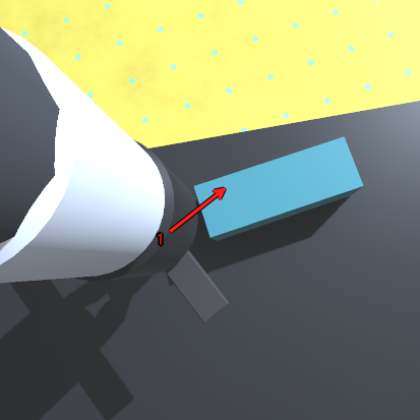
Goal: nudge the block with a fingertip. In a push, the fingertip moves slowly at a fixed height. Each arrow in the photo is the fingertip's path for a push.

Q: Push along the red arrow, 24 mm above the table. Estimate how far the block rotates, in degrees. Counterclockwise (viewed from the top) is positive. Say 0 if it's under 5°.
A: -9

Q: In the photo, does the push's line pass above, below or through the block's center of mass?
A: Above it

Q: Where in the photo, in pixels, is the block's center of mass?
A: (277, 191)

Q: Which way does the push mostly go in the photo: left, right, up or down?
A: right

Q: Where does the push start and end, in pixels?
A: From (171, 230) to (223, 189)
